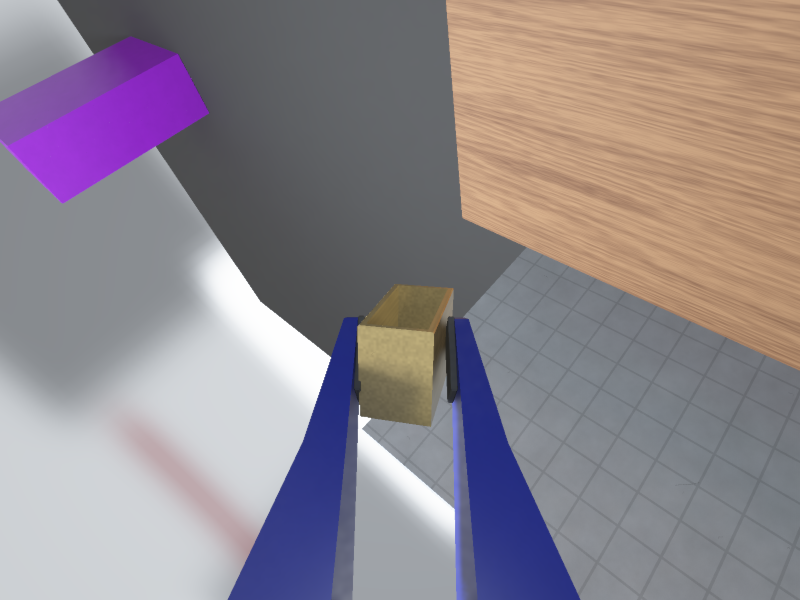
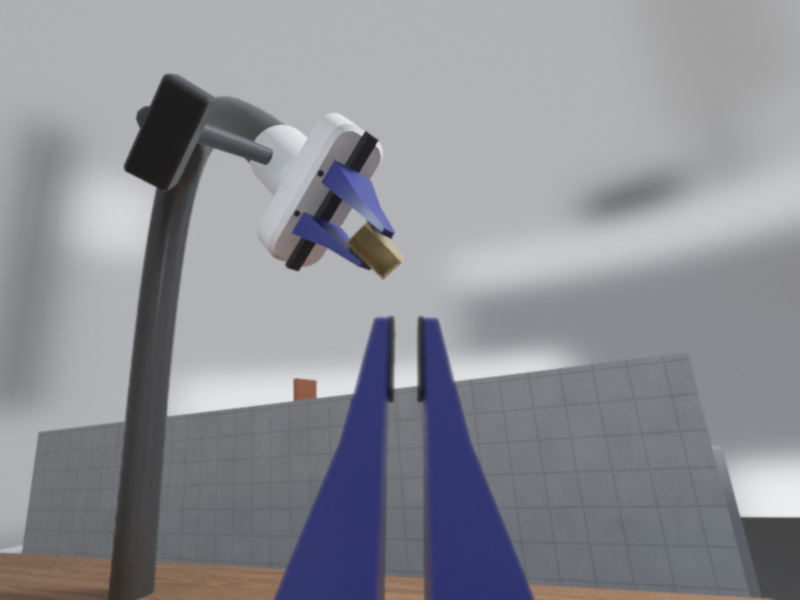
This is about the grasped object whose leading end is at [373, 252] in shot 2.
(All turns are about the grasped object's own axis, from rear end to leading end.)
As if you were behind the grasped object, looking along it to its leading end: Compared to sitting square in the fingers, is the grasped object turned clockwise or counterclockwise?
Counterclockwise

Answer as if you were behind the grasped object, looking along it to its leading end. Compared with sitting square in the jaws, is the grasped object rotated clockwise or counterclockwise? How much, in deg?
13 degrees counterclockwise

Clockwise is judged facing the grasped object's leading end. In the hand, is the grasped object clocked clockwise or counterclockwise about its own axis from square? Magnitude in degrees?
13 degrees clockwise

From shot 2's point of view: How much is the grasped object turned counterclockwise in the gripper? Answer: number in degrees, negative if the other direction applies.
-13
